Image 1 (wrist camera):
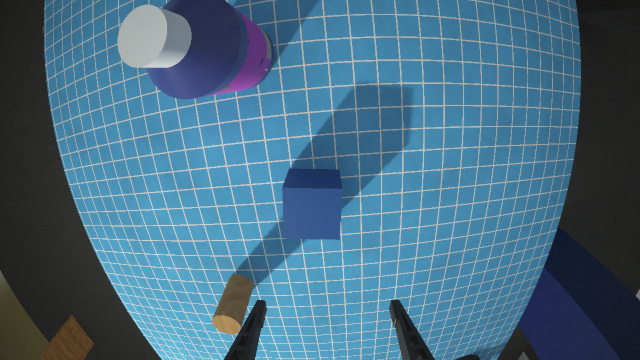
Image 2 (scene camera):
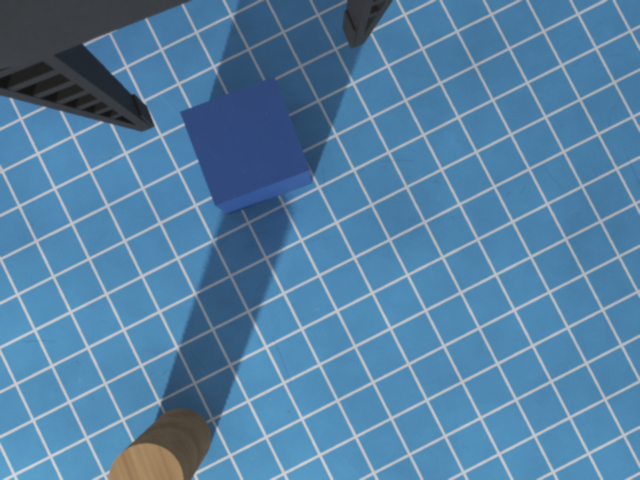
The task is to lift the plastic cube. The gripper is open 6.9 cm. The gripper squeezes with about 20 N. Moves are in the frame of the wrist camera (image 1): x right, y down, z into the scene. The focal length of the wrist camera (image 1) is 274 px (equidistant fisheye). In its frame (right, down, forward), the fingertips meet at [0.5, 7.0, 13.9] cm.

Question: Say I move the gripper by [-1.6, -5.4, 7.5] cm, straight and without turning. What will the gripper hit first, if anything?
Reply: Nothing

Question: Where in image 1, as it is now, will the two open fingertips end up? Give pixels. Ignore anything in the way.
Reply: [262, 199] and [349, 200]

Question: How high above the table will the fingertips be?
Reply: 6.1 cm

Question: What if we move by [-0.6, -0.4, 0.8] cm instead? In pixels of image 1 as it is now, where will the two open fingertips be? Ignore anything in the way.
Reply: [259, 292] and [377, 293]

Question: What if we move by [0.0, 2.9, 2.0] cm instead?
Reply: [274, 330] and [379, 329]
